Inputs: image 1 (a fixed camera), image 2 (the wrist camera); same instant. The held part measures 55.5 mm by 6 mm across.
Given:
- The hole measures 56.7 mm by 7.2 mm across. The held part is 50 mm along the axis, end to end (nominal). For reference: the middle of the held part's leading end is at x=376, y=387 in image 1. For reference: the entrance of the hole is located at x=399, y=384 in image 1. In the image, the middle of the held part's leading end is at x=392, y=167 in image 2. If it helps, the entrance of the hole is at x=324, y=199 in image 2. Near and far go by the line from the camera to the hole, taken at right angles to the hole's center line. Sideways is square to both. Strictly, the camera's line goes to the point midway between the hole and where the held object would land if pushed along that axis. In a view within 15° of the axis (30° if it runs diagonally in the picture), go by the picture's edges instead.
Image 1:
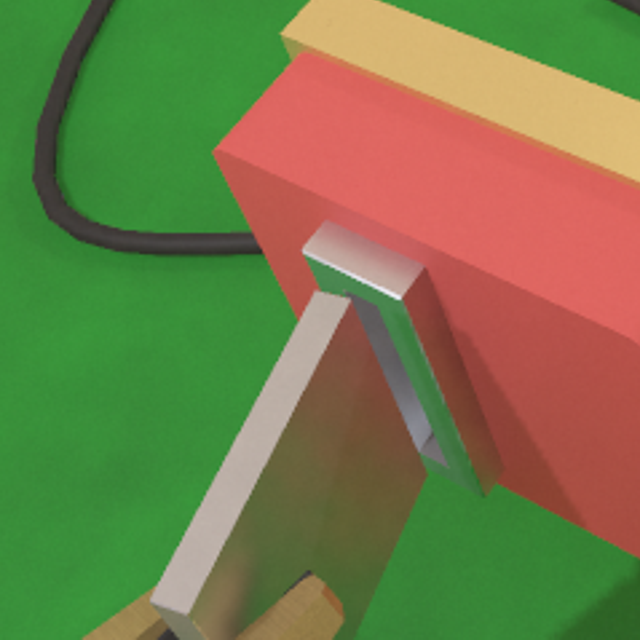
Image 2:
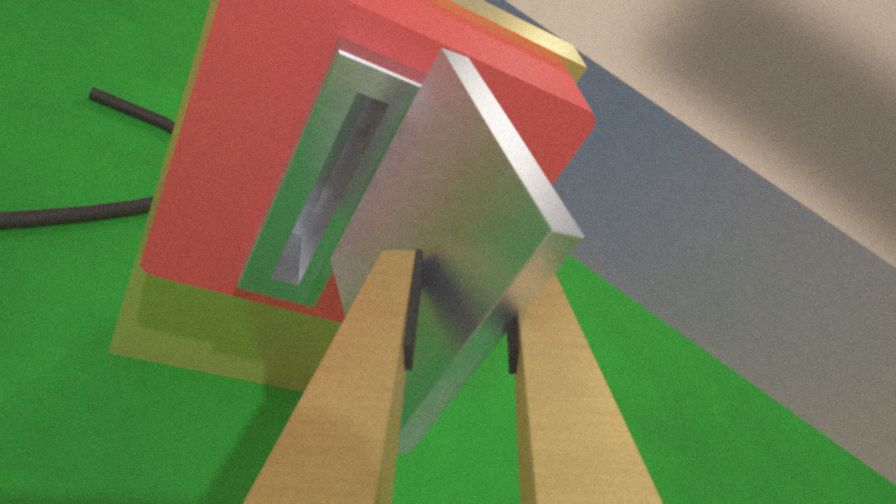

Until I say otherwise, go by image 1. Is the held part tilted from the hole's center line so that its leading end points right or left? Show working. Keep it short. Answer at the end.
Leading end at x=376, y=387
30 mm back along its center line: x=292, y=559
If it were straight, that would be at x=260, y=545
The difference has a component of 34.4 px right
At about 6.59 px/mm, that's 34.4 / 6.59 = 5.2 mm
Its tail end leans asin(5.2 / 30) = 10° that way, so its leading end points left
=> Left

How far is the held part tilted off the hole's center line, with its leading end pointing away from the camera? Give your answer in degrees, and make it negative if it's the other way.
6

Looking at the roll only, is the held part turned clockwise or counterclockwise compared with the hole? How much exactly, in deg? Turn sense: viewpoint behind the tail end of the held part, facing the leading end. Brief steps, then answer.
Across its leading end, its midline runs from x=359, y=383 to x=392, y=392
Matched to the hole, that would run from x=359, y=383 to x=392, y=392
So it's rolled about 0°
=> 0 degrees

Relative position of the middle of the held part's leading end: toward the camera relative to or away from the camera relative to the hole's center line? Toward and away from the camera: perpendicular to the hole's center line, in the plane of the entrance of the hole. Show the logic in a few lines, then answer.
Image 1: leading end at x=376, y=387, hole at x=399, y=384
Image 2: leading end at x=392, y=167, hole at x=324, y=199
Let g be the gap along the axis, d the offset away from image 1's camera, and s the offset to the right in image 1
s ≈ -2.8 mm
In image 1 it looks 2.6 mm out along the axis: 0.96 g + 0.29 d = 2.6
In image 2 it looks 13.7 mm across the axis (right is positive): -0.74 d + 0.67 s = 13.7
Solving: g = 9.1 mm, d = -21.0 mm
=> Toward

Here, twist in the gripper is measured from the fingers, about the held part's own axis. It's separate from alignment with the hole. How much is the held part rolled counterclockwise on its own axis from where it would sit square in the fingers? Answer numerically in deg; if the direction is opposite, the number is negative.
-29

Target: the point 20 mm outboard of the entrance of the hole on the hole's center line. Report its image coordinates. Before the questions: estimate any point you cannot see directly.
x=330, y=478

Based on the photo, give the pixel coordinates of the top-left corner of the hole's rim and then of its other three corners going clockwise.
x=342, y=288, x=377, y=305, x=449, y=468, x=418, y=451

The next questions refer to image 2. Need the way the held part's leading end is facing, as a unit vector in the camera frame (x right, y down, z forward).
[-0.31, -0.69, 0.66]

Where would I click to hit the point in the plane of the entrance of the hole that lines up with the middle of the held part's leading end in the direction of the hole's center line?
x=389, y=144

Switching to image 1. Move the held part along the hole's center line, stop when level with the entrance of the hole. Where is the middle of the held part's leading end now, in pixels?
x=409, y=343

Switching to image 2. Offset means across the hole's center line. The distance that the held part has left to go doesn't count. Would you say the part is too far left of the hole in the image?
No

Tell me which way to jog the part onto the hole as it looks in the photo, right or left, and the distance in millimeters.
Left, 14.9 millimeters

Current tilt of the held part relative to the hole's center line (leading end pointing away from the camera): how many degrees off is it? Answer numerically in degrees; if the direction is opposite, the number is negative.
-4
